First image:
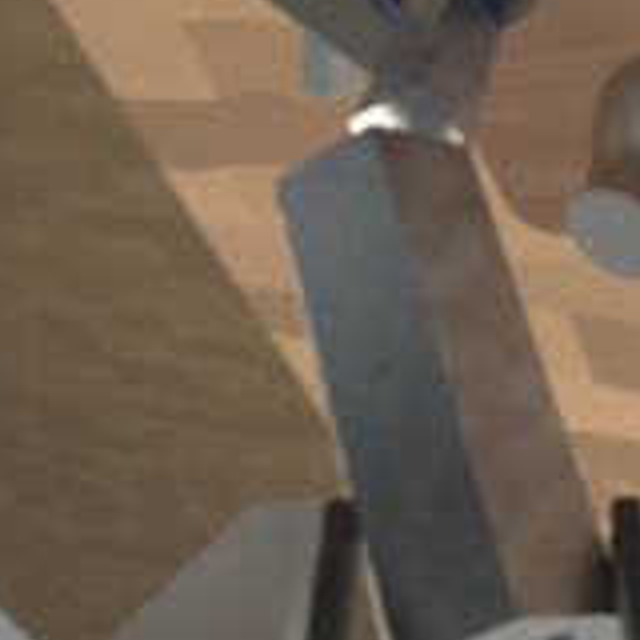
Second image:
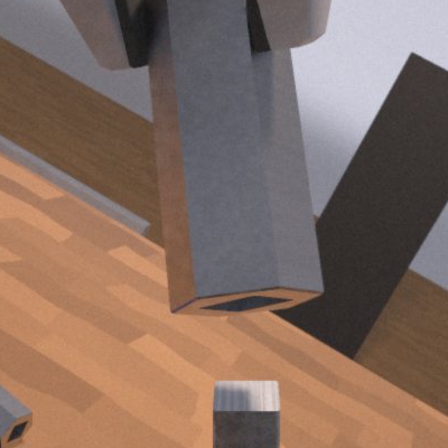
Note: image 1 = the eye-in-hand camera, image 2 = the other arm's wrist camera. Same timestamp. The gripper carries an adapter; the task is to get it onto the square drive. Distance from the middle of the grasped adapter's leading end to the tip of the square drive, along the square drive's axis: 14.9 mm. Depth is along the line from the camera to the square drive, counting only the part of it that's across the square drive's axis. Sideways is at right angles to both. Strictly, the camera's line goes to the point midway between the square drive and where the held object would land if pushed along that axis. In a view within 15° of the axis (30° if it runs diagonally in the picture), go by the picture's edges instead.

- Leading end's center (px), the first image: [373, 197]
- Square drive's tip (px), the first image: [410, 139]
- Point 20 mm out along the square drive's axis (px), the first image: [376, 240]
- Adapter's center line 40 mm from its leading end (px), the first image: [481, 565]
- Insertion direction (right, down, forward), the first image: [0.11, -0.68, 0.73]
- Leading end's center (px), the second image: [246, 304]
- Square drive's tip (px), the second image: [246, 395]
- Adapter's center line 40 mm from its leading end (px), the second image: [216, 40]
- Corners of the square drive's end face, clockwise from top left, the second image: [214, 380], [277, 380], [280, 411], [212, 411]
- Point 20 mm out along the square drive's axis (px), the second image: [246, 264]
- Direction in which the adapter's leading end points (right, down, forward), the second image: [0.11, 0.97, -0.24]
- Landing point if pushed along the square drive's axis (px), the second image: [246, 401]
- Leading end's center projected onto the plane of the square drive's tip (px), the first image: [399, 124]

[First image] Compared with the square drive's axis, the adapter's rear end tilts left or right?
Right

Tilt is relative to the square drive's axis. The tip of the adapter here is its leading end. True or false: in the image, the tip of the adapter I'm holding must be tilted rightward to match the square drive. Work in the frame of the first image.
True

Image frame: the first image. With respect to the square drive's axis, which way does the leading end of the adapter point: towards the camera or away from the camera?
Towards

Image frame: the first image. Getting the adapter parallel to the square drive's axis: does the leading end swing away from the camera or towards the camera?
Away

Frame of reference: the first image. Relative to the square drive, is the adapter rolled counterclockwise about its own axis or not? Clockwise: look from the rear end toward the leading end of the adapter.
No

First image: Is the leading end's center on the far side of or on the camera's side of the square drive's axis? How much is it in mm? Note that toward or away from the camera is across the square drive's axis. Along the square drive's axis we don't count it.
Camera's side, 1.1 mm

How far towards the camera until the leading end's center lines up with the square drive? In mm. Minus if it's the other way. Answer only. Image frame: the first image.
-1.1

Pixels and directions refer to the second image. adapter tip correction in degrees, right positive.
-6

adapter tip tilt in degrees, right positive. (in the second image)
6
